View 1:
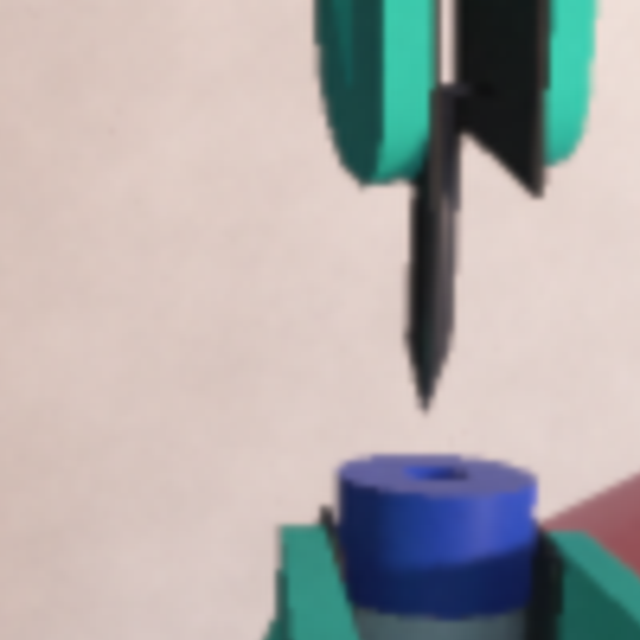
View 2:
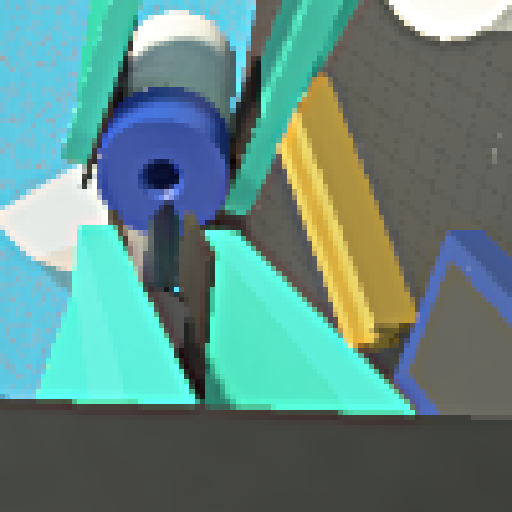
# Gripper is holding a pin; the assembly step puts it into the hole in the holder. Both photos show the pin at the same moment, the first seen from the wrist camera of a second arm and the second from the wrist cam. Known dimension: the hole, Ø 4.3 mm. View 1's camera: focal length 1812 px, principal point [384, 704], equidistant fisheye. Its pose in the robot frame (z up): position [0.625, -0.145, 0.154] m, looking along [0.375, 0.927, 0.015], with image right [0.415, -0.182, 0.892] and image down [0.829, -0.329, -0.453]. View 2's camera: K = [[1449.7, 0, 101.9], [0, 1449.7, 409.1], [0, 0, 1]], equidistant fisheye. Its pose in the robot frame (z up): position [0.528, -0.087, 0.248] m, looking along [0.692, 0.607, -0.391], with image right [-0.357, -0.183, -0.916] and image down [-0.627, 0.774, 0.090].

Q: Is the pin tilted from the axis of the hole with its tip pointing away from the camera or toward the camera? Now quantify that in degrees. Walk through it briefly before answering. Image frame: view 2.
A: If it were straight, the pin would be seen about 29° from end-on
It's seen about 29° from end-on
Its rear end leans 29 - 29 = 0°
Answer: 0 deg
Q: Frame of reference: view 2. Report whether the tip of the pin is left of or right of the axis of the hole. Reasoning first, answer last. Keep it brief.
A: Tip at [169, 201], hole at [161, 179]
Gap along the axis ≈ 5.1 mm
Pushed straight in, it lands at [171, 182]
Its miss has a component of 10.1 px right
Scale that way ≈ 8.06 px/mm
Offset = 10.1 / 8.06 = 1.3 mm
Answer: right
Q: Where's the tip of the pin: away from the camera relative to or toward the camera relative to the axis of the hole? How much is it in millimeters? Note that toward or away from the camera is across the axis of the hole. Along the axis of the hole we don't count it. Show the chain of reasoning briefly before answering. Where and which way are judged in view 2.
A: View 2: tip at [169, 201], hole at [161, 179]
View 1: tip at [424, 412], hole at [437, 473]
Let g be the gap along the axis, d the offset away from view 2's camera, and s the offset to the right in view 2
s ≈ 1.3 mm
In view 2 it looks 2.5 mm out along the axis: 0.47 g + 0.88 d - 0.01 s = 2.5
In view 1 it looks 5.0 mm out along the axis: 0.98 g + 0.19 d - 0.06 s = 5.0
Solving: g = 5.2 mm, d = 0.1 mm
Answer: 0.1 mm away
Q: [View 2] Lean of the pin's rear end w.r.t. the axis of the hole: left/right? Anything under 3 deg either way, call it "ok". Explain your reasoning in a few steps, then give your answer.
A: Tip at [169, 201]
20 mm back along its center line: [156, 288]
If it were straight, that would be at [156, 288]
The difference has a component of 0.0 px left
At about 9.13 px/mm, that's 0.0 / 9.13 = 0.0 mm
Its rear end leans asin(0.0 / 20) = 0° that way
Answer: ok
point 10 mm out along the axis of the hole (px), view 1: [443, 353]
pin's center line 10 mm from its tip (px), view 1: [430, 290]
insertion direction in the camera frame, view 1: [-0.04, 0.94, 0.33]
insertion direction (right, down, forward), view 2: [0.11, -0.60, 0.79]
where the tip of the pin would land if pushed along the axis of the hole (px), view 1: [421, 473]
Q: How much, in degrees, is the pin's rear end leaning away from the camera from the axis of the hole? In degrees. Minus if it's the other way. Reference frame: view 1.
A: 0
